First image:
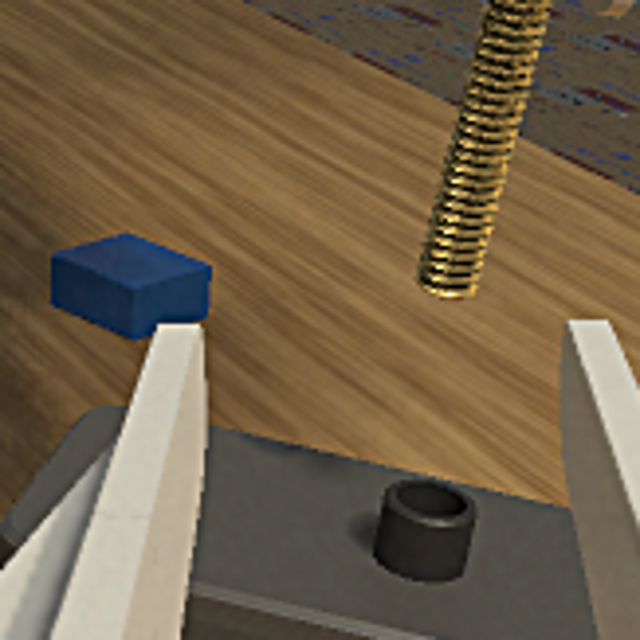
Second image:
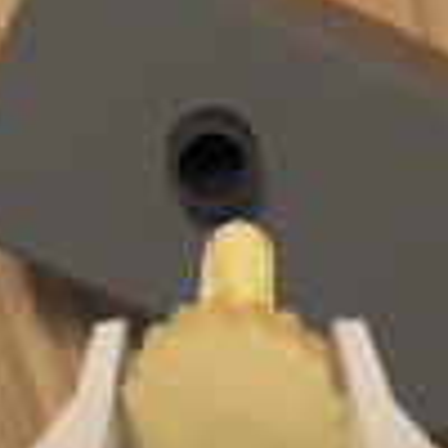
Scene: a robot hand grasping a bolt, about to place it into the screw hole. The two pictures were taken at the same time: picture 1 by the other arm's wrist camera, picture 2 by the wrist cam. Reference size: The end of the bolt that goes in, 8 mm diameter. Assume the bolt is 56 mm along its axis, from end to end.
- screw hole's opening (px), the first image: (431, 500)
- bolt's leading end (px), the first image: (444, 287)
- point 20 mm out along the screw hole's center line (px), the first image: (460, 360)
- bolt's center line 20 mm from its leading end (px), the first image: (482, 139)
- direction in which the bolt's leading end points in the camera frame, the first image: [-0.21, 0.89, 0.41]
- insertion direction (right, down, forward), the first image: [-0.16, 0.91, 0.38]
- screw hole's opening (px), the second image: (212, 167)
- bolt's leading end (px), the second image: (238, 254)
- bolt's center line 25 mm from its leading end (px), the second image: (236, 319)
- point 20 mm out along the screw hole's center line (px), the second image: (213, 209)
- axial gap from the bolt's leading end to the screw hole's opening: 2.9 cm
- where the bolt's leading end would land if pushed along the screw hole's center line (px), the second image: (234, 188)
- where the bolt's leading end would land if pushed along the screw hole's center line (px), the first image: (403, 488)

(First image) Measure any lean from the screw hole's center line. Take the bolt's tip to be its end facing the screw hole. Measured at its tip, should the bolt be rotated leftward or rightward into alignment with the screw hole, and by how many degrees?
Rightward, 2.7°

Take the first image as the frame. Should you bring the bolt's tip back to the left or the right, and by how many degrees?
The right, 2.7°

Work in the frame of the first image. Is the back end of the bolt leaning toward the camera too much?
Yes

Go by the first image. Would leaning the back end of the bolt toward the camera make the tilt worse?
Yes

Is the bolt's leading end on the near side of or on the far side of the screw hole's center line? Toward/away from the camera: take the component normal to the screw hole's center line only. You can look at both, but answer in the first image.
far side

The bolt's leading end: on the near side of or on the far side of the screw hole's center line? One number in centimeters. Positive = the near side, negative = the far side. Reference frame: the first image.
-0.2

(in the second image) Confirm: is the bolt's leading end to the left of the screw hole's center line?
no
